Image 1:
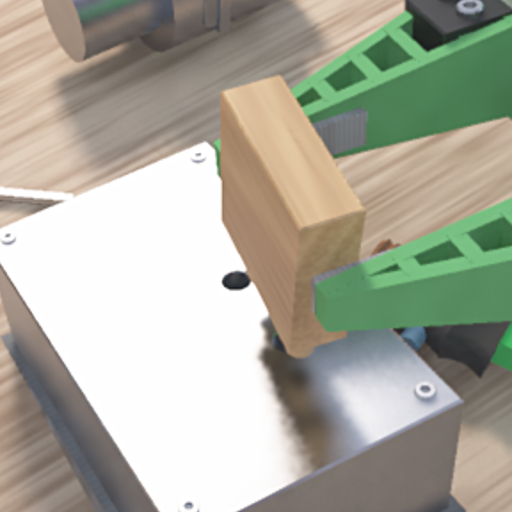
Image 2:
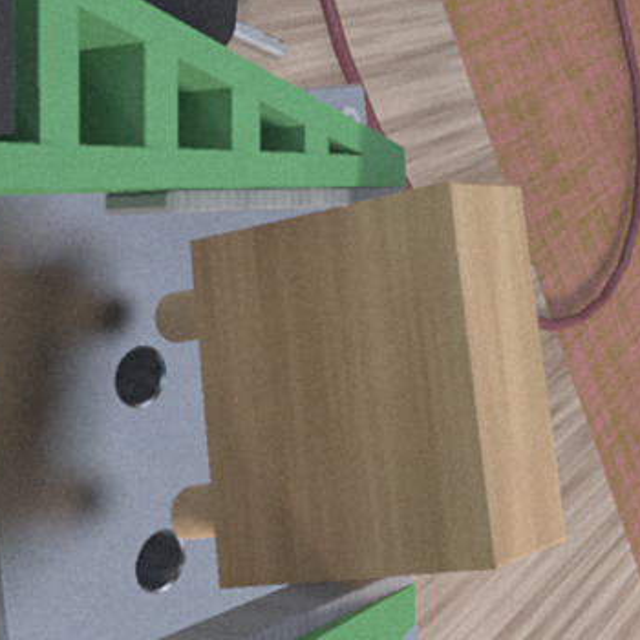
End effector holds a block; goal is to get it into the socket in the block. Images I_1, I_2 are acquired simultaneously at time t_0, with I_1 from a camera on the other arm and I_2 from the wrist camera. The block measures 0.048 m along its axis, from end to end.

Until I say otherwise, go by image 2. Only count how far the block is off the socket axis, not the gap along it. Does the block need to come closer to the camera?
No.
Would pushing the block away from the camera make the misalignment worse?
No
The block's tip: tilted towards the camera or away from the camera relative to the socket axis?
Away
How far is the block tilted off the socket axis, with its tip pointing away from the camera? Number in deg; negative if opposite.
+3
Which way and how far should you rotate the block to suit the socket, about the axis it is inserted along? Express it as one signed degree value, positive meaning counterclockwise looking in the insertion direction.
+9°
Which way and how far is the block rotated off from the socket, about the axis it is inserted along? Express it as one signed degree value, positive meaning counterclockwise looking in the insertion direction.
-9°
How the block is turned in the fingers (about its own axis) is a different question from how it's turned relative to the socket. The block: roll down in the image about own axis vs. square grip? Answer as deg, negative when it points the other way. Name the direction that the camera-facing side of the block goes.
-2
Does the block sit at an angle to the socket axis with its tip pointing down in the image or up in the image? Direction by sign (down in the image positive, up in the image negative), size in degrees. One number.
+8
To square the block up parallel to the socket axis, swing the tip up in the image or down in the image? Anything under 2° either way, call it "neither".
Up
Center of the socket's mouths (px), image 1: (261, 309)
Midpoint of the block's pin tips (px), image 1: (278, 308)
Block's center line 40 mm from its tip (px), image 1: (287, 177)
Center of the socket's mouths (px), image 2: (151, 469)
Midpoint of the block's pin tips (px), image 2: (180, 414)
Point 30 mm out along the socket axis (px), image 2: (346, 483)
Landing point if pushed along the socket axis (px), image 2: (142, 412)
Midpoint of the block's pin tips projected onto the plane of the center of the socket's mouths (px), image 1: (279, 327)
